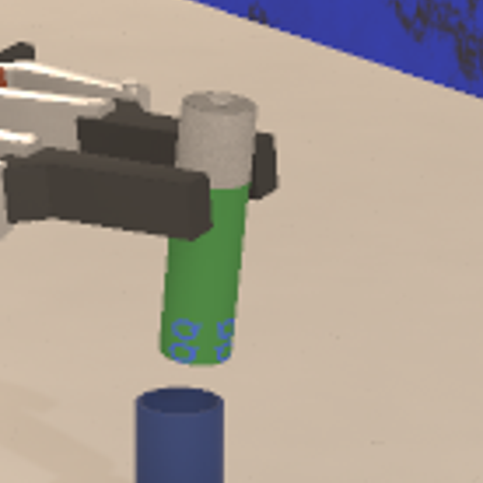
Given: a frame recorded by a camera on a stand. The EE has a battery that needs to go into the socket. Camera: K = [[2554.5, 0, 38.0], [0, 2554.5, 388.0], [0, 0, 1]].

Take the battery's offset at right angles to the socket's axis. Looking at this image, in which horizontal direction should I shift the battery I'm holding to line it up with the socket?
To the left.
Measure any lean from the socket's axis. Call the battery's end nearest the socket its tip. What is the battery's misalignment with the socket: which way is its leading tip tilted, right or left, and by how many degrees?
Left, 4.7 degrees
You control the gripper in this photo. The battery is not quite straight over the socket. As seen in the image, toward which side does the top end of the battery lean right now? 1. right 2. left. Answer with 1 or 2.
1
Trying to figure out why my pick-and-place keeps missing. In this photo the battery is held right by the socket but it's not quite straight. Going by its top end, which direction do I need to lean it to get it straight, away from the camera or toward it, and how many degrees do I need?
Away from the camera, 4.9°
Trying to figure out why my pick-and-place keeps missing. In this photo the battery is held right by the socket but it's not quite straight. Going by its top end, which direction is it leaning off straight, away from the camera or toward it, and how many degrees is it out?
Toward the camera, 4.9°
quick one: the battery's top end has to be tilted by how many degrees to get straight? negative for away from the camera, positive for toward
-4.9°
